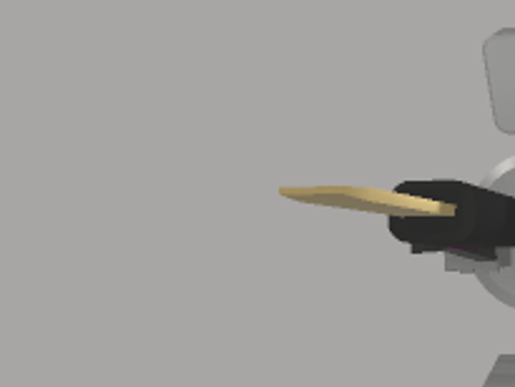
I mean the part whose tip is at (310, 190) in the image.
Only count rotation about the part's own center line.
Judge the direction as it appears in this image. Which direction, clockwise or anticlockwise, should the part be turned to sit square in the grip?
Anticlockwise

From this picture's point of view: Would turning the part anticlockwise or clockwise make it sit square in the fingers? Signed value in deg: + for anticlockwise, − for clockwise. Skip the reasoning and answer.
+4
